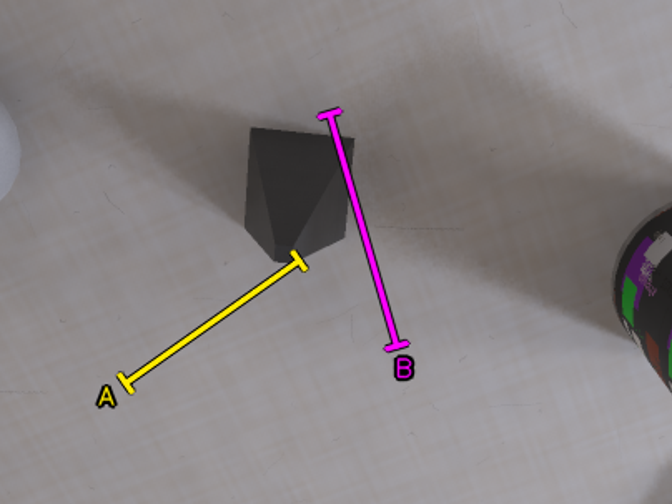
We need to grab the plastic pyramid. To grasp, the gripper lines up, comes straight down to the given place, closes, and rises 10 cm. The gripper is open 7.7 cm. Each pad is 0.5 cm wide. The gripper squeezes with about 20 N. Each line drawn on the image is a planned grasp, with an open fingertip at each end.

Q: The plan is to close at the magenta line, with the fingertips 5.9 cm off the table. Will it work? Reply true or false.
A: false
